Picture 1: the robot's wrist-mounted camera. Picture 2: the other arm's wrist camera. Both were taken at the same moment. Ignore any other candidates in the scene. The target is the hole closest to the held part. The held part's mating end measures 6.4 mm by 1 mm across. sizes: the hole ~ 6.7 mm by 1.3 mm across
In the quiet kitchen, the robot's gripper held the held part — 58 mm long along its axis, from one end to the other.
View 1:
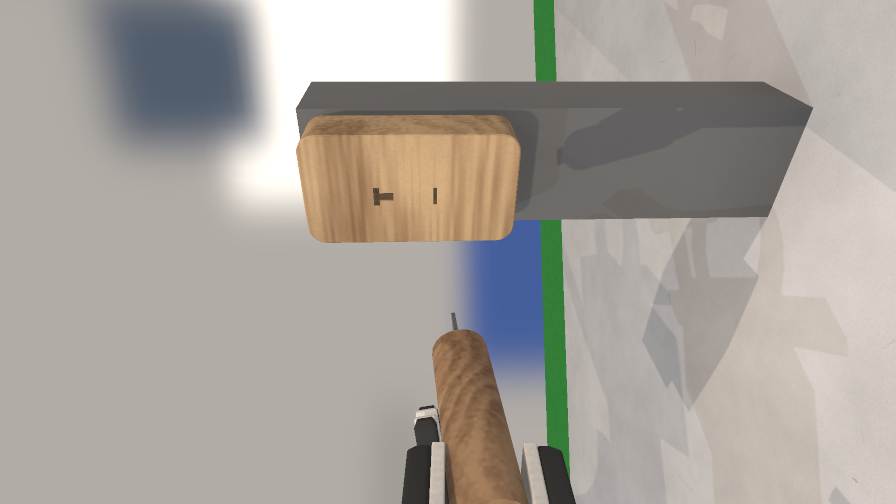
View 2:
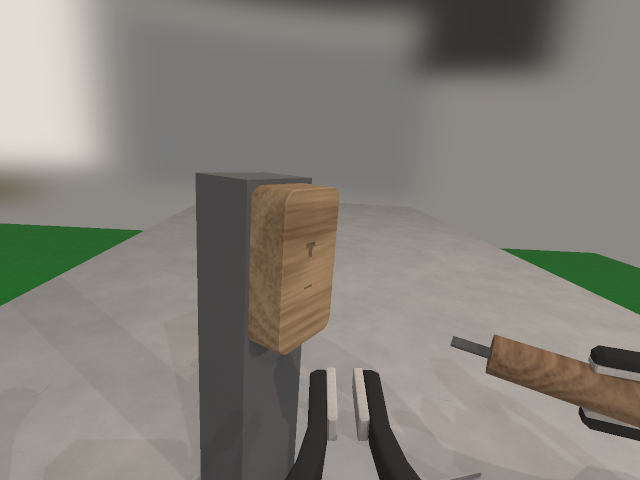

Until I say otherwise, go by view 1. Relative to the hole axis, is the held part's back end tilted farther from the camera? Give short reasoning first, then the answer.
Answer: If it were straight, the held part would be seen about 42° from end-on
It's seen about 36° from end-on
Its back end leans 42 - 36 = 6° closer to the camera, so its tip points farther from the camera
=> no
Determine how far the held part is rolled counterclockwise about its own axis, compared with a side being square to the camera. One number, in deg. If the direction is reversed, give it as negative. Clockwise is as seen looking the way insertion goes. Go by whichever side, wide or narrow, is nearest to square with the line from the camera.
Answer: -5
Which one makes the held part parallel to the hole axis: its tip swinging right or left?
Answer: right
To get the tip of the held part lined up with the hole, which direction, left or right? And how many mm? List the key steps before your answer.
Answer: Tip at [453, 322], hole at [435, 196]
Gap along the axis ≈ 69.3 mm
Pushed straight in, it lands at [442, 196]
Its miss has a component of 7.3 px right
Scale that way ≈ 2.7 px/mm
Offset = 7.3 / 2.7 = 2.7 mm
=> left, 2.7 mm
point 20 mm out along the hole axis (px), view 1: [436, 224]
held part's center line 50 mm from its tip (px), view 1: [485, 489]
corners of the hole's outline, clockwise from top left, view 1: [433, 188], [436, 188], [436, 204], [433, 204]
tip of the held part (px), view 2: [451, 340]
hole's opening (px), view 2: [308, 287]
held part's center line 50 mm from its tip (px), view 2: [610, 393]
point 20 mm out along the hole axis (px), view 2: [343, 298]
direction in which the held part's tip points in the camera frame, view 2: [-0.88, -0.22, 0.43]
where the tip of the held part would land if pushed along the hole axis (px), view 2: [307, 292]
